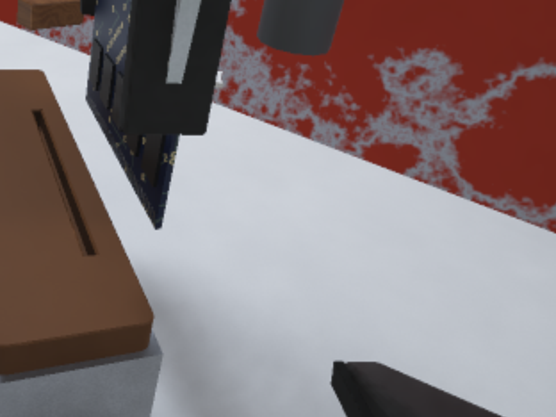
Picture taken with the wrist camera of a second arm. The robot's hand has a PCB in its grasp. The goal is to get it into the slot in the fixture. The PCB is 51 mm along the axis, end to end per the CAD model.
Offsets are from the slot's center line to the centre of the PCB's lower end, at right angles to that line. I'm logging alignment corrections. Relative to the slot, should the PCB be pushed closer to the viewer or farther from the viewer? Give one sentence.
It should be pushed closer to the viewer.

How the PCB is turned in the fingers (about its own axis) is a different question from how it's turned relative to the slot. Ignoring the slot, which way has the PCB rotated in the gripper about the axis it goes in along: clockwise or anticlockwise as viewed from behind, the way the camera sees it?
anticlockwise

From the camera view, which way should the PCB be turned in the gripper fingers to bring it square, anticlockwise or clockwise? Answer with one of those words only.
clockwise

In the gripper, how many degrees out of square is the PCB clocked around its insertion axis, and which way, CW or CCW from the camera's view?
7° CCW

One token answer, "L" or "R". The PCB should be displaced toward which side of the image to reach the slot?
L

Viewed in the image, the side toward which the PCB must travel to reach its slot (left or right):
Left

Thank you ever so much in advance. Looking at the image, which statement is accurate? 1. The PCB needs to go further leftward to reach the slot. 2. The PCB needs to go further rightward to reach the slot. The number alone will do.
1
